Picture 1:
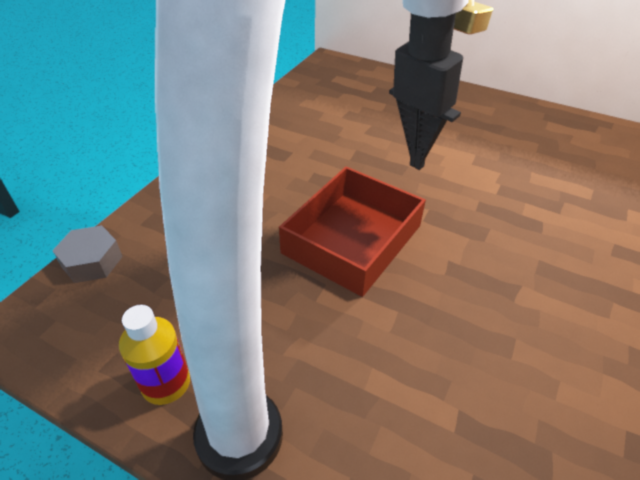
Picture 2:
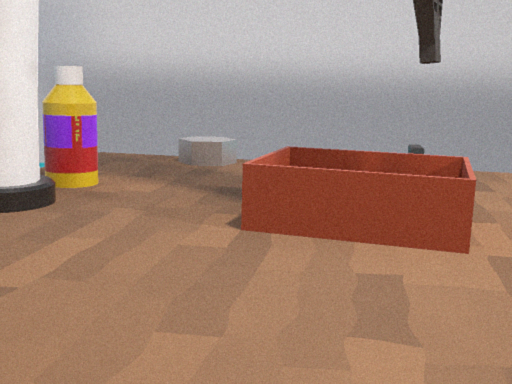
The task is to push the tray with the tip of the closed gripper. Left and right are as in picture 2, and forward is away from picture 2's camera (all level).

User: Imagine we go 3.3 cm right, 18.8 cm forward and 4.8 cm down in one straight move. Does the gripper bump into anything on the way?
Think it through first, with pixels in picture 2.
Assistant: Path of the gripper's tip: (430, 62) to (405, 117)
Height above the table: 13.0 cm to 8.2 cm
Nothing is in the way.
Answer: No.
